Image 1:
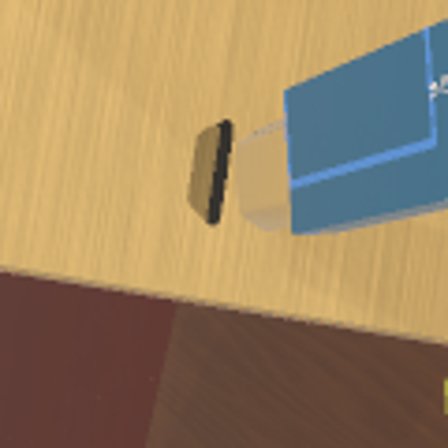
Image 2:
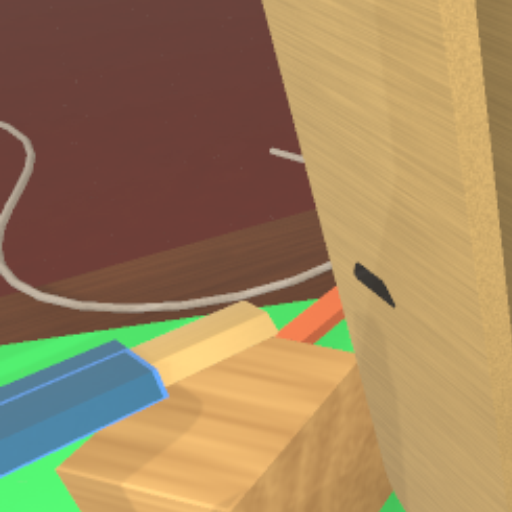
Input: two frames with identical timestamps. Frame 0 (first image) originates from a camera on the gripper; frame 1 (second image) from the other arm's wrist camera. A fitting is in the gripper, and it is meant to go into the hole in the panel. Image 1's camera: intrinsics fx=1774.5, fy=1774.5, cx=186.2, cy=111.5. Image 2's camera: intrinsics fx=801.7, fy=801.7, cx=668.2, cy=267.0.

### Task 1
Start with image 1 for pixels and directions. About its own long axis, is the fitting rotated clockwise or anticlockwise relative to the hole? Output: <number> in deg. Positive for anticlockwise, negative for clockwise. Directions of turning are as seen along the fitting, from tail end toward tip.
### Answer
11
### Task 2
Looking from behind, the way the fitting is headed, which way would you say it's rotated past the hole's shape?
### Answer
Counterclockwise.
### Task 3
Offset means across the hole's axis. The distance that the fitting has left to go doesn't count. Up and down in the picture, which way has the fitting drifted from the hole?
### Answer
Down
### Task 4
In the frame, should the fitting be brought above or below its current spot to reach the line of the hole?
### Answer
Above
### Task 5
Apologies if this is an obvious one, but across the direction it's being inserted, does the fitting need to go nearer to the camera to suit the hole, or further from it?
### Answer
further
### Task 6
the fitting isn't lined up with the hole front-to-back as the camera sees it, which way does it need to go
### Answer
back, away from the camera
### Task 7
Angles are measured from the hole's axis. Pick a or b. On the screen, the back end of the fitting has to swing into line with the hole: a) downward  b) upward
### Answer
a
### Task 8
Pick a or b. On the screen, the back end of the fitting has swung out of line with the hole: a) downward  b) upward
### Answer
b
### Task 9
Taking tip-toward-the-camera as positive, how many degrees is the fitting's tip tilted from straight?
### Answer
-2 degrees
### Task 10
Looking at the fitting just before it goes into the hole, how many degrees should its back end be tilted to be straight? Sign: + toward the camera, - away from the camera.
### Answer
-2°
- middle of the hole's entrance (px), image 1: (209, 170)
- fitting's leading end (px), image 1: (250, 180)
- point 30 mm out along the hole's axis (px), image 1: (316, 160)
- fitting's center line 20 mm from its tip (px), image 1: (320, 157)
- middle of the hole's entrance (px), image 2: (372, 282)
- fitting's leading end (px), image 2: (258, 314)
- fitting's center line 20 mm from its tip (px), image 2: (116, 378)
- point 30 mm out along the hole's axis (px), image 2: (184, 370)
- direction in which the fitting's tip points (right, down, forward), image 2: [0.62, -0.39, 0.68]
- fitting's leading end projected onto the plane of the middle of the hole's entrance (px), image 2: (363, 267)
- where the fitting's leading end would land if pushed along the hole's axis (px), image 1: (191, 185)
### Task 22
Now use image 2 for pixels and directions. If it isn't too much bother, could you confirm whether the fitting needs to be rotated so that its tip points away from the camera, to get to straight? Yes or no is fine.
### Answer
No
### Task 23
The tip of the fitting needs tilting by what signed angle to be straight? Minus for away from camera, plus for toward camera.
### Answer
+5°
